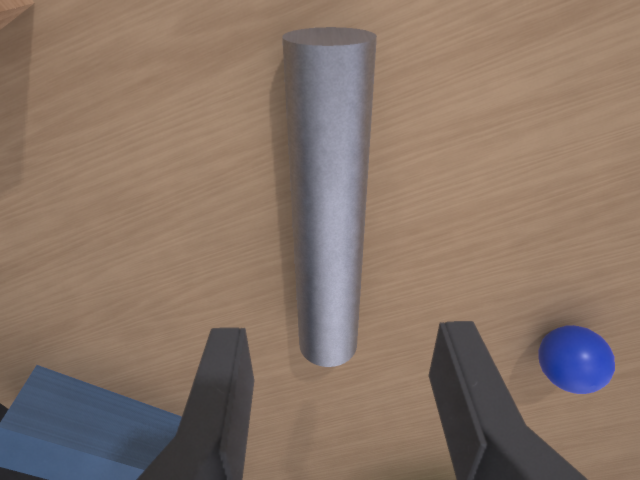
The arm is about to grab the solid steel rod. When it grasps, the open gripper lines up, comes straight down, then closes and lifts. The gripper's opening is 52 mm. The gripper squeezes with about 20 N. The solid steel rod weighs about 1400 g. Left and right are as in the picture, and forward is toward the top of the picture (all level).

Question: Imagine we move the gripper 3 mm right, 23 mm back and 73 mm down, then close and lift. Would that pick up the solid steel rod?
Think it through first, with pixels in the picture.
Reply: Open fingertips: (279, 258) and (394, 255)
Their height above the table: 44 mm
Way in: clear.
Between the pads: nothing. They close 8 mm short of it.
Answer: No
